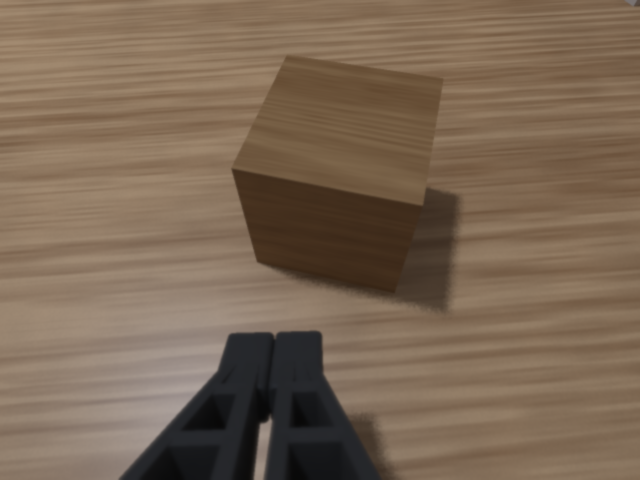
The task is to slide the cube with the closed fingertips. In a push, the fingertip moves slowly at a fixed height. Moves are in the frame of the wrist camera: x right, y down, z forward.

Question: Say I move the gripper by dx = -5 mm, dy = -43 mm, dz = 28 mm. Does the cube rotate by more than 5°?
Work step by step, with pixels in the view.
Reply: The push goes from (276, 348) to (267, 173).
In the view, it goes mostly up.
The center of mass is at (342, 177). Projected to the push's height, it's at (344, 135).
The push's line passes left of the center of mass.
Pushing up, left of the center of mass, turns it clockwise.
Answer: Yes
